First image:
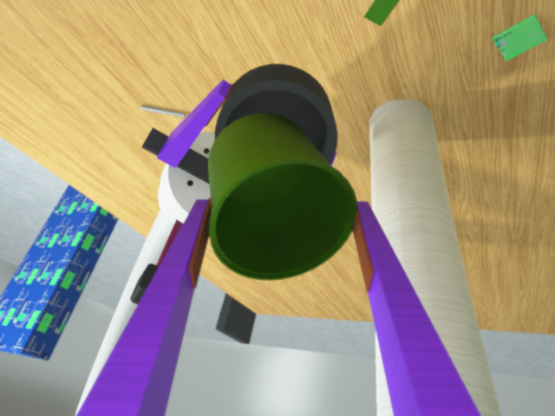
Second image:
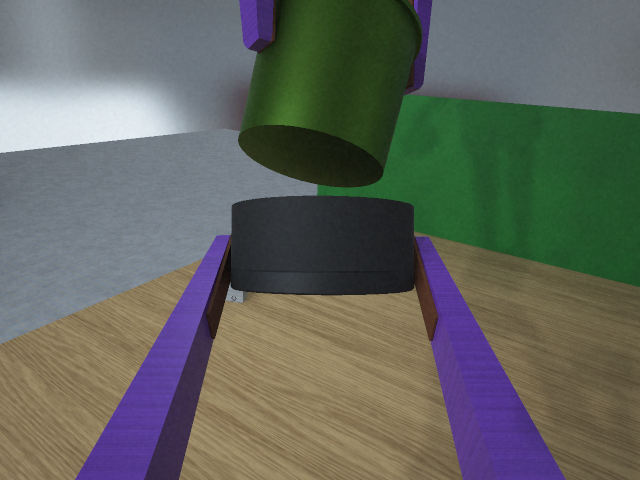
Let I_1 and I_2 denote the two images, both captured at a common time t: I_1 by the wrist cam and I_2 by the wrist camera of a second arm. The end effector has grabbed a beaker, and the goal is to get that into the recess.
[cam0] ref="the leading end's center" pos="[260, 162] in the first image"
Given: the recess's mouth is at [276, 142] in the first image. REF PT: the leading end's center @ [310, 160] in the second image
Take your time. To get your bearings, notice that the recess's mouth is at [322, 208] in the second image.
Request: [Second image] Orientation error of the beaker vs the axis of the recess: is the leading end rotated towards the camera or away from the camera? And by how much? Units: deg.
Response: Towards, 8 degrees
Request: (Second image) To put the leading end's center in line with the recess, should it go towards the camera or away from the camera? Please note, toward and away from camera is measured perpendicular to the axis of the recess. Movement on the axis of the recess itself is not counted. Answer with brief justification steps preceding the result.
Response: The second image: leading end at [310, 160], recess at [322, 208]
The first image: leading end at [260, 162], recess at [276, 142]
Let g be the gap along the axis, d the offset away from the second image's camera, and s the offset to the right in the second image
s ≈ -4.4 mm
In the second image it looks 16.5 mm out along the axis: 0.99 g - 0.12 d = 16.5
In the first image it looks 10.2 mm out along the axis: 0.45 g - 0.77 d + 0.45 s = 10.2
Solving: g = 15.9 mm, d = -6.5 mm
Final answer: Away
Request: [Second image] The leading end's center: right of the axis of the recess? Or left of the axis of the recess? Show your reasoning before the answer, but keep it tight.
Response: Leading end at [310, 160], recess at [322, 208]
Gap along the axis ≈ 15.8 mm
Pushed straight in, it lands at [310, 206]
Its miss has a component of 12.7 px left
Scale that way ≈ 2.86 px/mm
Offset = 12.7 / 2.86 = 4.4 mm
Final answer: Left
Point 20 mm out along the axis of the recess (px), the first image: [275, 161]
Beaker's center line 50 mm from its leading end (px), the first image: [285, 226]
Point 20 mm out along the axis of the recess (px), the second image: [323, 153]
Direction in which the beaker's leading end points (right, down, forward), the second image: [-0.22, 0.96, -0.17]
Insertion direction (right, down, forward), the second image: [-0.01, 1.00, -0.04]
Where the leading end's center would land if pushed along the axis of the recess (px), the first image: [261, 147]
